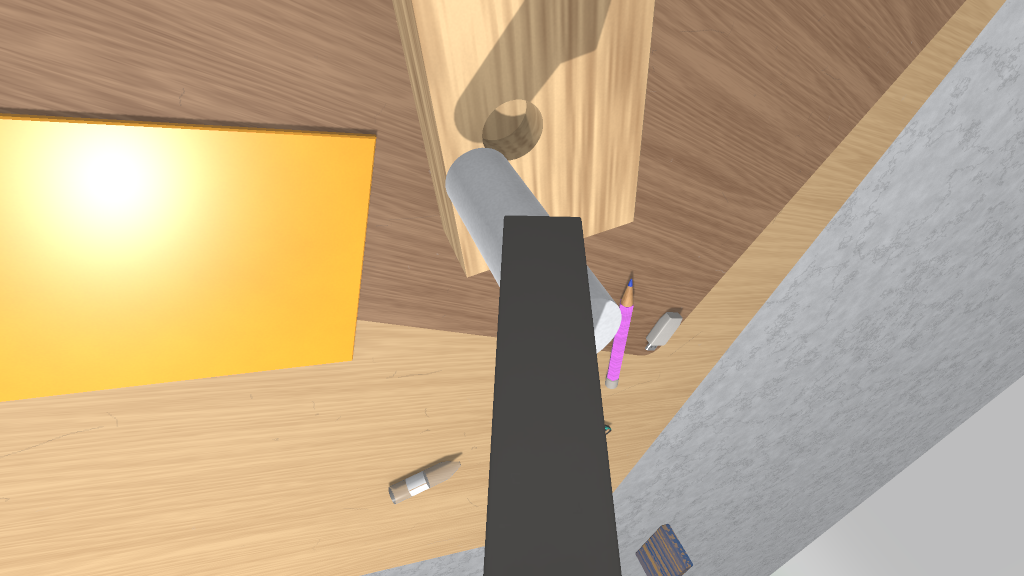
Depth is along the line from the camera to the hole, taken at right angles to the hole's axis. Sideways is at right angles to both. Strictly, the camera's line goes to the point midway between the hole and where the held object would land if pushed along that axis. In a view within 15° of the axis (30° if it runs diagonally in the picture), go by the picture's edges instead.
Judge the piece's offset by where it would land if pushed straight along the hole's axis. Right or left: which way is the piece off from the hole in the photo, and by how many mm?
Left, 17.5 mm
